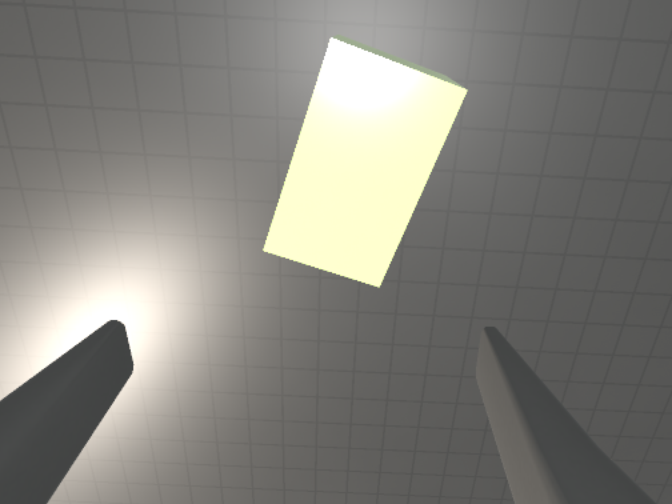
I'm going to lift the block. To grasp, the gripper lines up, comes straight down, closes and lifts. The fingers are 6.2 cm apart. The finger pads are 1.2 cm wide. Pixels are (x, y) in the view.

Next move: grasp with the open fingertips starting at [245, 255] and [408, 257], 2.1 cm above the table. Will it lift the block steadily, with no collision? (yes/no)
no
